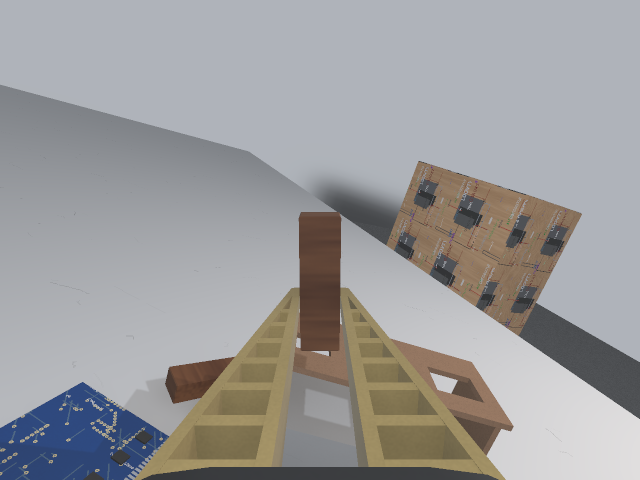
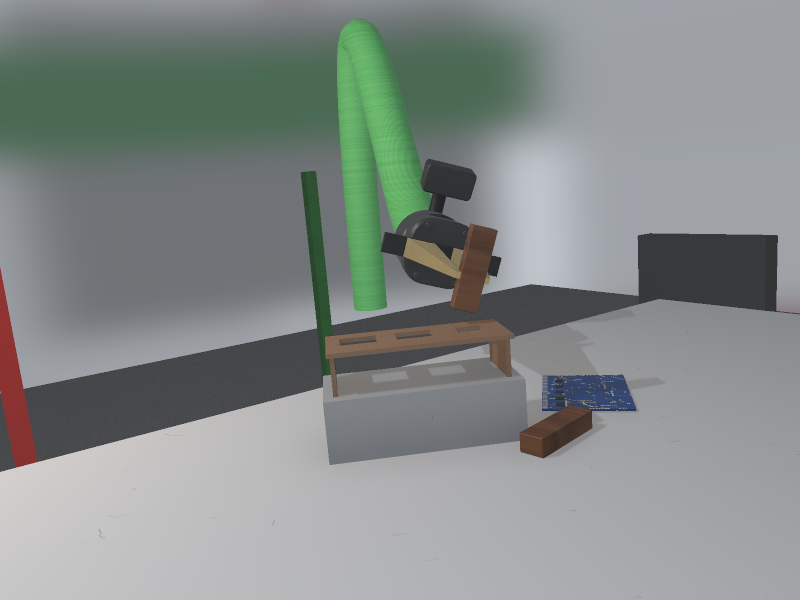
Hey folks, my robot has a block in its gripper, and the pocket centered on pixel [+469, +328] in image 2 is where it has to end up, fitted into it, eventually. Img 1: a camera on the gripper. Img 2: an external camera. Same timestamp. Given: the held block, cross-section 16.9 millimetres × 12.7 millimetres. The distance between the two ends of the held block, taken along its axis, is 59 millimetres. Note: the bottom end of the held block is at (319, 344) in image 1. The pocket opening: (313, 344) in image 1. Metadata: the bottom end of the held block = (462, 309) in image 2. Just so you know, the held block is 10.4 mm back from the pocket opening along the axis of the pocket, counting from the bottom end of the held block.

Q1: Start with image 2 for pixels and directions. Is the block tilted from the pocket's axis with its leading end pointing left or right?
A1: Left
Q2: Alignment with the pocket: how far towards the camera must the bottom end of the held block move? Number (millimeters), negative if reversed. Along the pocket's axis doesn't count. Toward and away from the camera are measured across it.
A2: 15.5
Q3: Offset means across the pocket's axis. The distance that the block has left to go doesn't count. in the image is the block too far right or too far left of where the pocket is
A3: too far left
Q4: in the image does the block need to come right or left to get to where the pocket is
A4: right
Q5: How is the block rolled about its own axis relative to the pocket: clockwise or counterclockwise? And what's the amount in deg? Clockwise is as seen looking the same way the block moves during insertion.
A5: 0°
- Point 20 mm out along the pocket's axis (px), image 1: (325, 309)
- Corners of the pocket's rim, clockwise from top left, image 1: (297, 332), (330, 341), (330, 356), (295, 346)
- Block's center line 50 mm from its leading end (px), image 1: (319, 235)
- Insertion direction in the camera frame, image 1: [-0.30, 0.92, 0.27]
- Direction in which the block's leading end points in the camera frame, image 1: [0.00, 0.97, 0.23]
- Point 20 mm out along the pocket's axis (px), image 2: (467, 299)
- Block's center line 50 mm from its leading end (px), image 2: (480, 239)
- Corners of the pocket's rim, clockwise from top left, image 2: (454, 327), (479, 325), (484, 329), (458, 331)
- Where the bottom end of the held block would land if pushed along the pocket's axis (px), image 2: (463, 323)
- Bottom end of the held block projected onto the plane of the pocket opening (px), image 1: (313, 363)
